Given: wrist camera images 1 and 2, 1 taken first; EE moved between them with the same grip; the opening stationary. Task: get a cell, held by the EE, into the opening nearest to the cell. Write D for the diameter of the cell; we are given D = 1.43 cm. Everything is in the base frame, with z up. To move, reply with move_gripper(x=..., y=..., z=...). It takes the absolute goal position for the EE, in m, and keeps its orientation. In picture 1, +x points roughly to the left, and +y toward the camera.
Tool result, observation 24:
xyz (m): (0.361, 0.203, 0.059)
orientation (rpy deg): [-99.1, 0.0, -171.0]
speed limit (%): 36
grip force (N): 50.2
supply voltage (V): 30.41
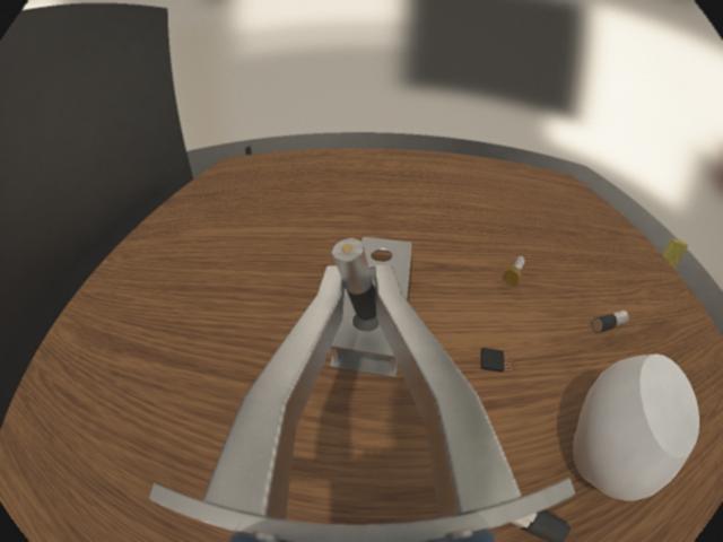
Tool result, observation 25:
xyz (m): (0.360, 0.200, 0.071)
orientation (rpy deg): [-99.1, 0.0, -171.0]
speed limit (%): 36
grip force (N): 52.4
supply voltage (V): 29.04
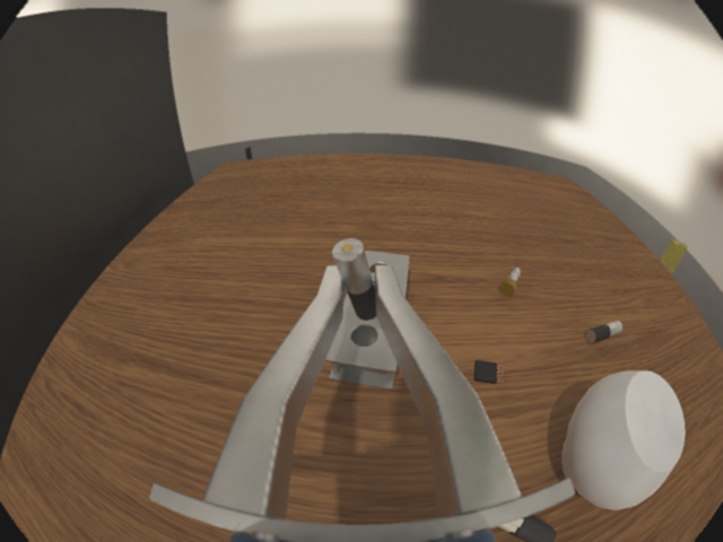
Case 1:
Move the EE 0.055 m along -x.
move_gripper(x=0.305, y=0.200, z=0.071)
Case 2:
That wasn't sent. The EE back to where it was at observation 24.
move_gripper(x=0.361, y=0.203, z=0.059)
